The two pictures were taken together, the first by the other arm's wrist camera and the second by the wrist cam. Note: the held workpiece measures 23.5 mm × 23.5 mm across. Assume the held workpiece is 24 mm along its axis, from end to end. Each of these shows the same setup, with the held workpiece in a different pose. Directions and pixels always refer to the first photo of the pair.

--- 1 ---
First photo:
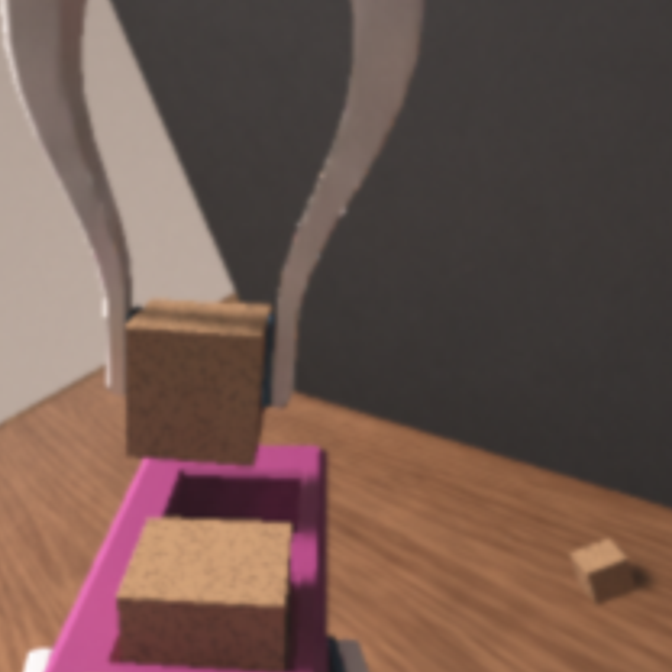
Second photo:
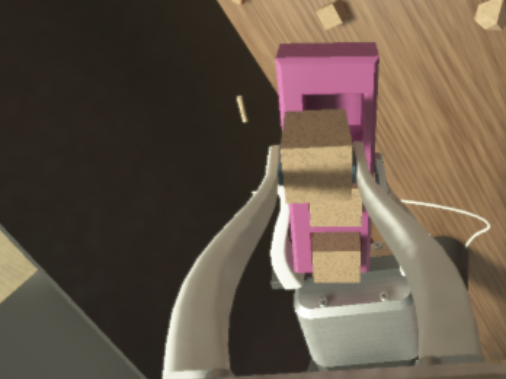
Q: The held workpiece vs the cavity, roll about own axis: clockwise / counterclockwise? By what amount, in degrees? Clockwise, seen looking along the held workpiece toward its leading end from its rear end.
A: 0°

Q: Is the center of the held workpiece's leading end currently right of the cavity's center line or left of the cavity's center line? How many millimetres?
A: Left, 7.3 mm

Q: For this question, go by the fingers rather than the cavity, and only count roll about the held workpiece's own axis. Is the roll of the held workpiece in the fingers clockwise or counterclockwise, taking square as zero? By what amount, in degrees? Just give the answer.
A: 0°

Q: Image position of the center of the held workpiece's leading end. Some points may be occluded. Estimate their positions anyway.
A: (198, 439)

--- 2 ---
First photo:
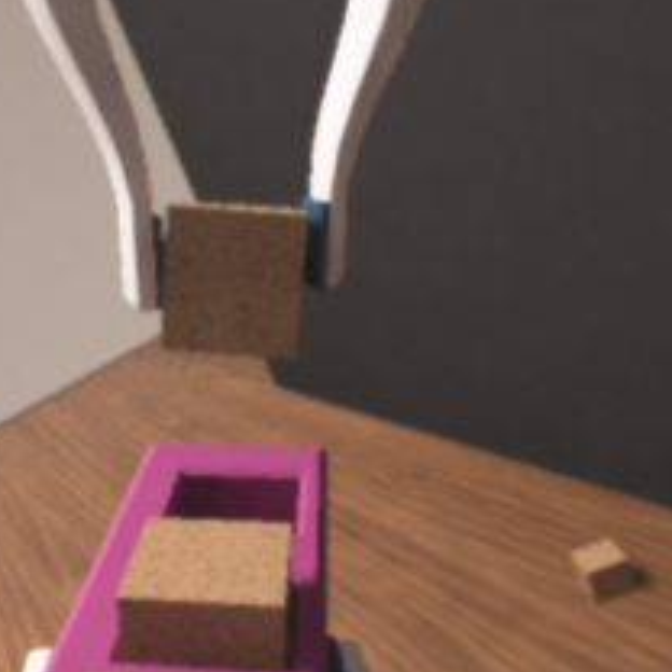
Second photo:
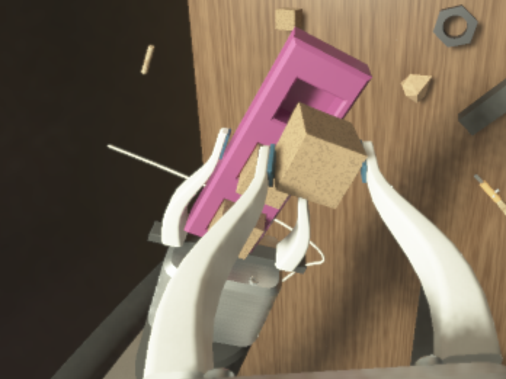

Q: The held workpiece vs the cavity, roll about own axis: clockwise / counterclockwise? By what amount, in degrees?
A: Counterclockwise, 2°

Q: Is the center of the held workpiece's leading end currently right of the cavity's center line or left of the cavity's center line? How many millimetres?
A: Left, 0.7 mm

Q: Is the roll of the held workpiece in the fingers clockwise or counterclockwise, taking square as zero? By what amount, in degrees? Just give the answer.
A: Clockwise, 29°

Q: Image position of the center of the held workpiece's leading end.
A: (231, 342)
